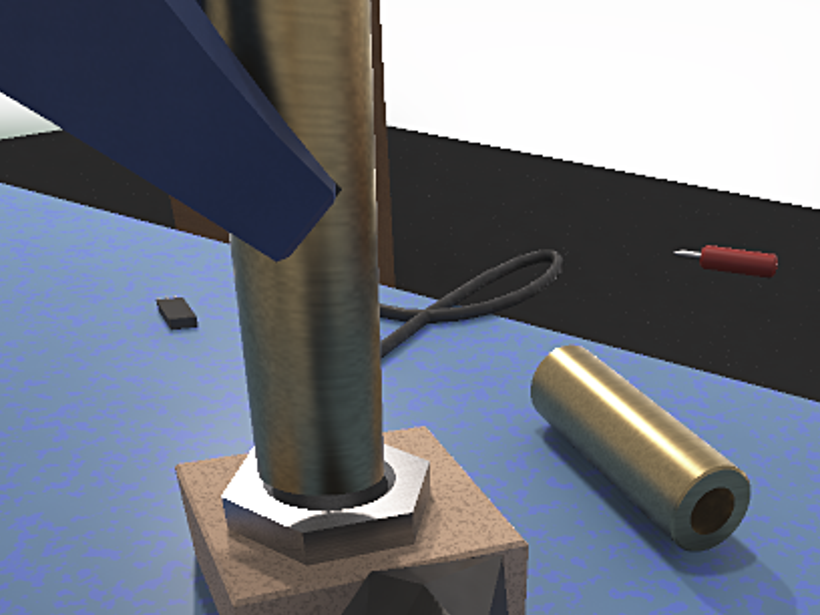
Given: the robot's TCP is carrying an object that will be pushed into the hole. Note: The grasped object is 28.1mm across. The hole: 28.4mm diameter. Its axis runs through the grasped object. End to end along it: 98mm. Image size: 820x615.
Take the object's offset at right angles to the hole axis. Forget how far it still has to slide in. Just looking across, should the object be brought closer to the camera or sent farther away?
farther away

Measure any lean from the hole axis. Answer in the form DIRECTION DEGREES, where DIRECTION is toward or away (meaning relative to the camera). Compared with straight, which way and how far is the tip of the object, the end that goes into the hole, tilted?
toward 5

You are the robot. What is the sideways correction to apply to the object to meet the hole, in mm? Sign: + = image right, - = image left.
+1.6 mm

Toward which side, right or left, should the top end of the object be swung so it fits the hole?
left
